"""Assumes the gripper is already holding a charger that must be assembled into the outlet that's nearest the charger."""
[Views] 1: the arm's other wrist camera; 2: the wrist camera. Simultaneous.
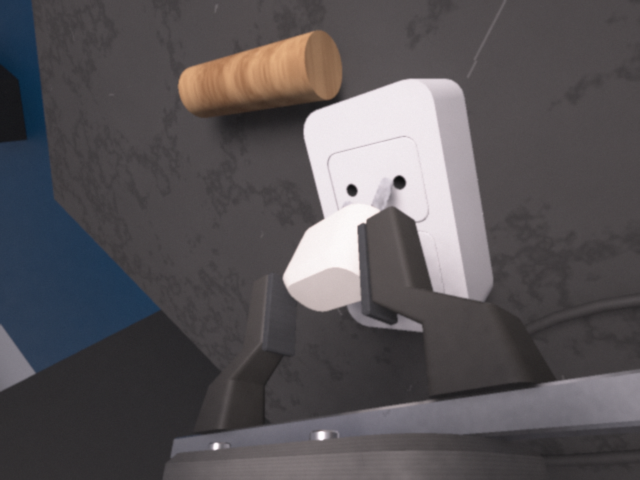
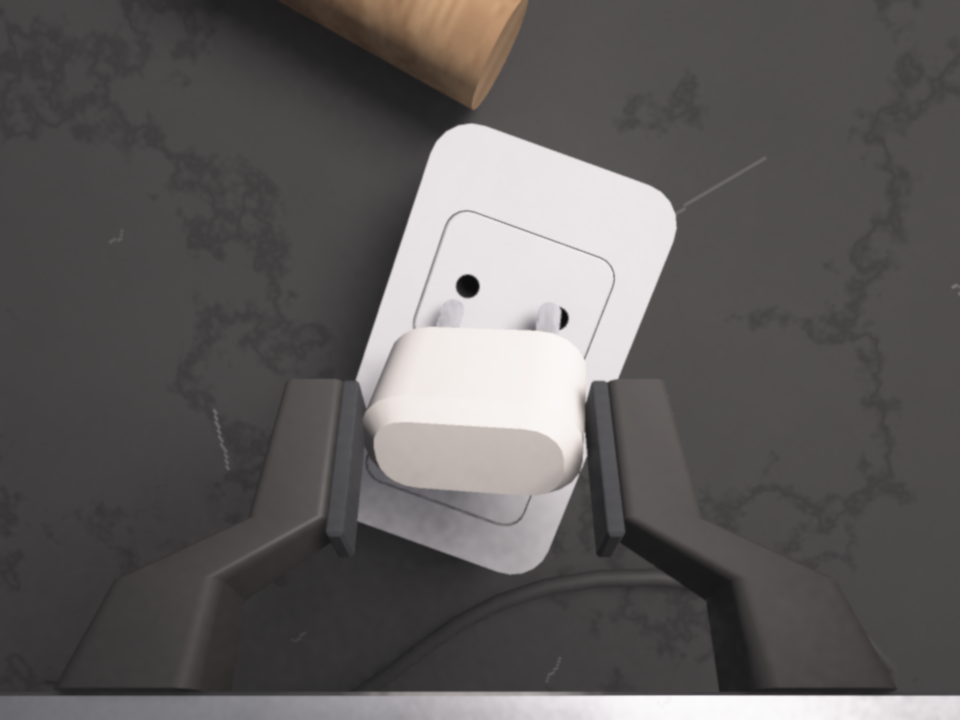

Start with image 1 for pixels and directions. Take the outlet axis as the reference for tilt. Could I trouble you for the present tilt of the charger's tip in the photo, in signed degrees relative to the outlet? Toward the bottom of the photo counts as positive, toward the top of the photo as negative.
-28.8°

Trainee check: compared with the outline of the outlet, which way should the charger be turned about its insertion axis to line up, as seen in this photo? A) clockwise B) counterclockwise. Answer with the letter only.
A

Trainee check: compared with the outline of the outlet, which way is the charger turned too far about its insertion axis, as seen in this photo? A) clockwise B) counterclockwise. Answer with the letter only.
B

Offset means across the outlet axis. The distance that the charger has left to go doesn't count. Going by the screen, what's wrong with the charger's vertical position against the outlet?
It's low

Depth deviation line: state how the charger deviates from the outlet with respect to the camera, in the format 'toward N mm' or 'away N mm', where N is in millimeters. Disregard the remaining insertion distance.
away 2.0 mm
